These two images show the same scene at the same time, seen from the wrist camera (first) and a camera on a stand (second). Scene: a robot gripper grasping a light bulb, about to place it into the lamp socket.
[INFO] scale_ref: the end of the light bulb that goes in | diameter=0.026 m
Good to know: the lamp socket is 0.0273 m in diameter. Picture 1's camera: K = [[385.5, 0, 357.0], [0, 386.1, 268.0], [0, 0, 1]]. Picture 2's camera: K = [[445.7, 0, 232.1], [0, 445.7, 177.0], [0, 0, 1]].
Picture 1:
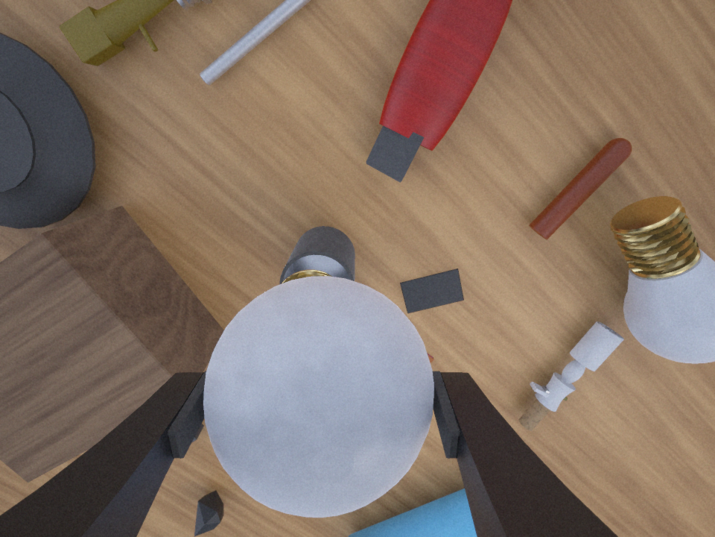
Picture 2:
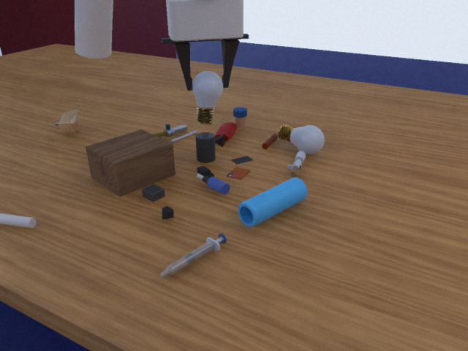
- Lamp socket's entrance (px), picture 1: (317, 287)
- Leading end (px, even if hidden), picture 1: (310, 303)
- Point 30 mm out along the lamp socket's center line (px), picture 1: (308, 323)
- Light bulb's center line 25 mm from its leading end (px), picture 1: (314, 331)
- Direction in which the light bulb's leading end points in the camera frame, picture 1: [-0.16, -0.23, 0.96]
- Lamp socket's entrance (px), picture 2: (205, 135)
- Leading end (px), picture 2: (204, 122)
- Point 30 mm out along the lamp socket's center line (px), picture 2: (204, 117)
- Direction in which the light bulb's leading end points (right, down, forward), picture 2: [-0.12, 0.94, 0.32]
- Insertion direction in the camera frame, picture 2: [0.01, 0.89, 0.46]
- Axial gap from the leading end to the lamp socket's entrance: 20 mm
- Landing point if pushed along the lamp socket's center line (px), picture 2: (204, 135)
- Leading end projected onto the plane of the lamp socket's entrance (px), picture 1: (316, 281)
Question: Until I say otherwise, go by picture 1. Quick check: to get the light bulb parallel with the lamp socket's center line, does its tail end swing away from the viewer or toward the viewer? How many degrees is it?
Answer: Away, 9.2°
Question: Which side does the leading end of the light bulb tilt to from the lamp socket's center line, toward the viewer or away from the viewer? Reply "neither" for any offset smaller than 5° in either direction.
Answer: Away
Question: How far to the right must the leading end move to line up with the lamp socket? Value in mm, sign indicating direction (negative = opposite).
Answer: 1
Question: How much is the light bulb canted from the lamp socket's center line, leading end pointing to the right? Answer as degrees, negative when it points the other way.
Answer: -7.1
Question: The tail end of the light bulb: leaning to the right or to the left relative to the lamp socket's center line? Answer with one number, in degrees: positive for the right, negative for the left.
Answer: 7.1
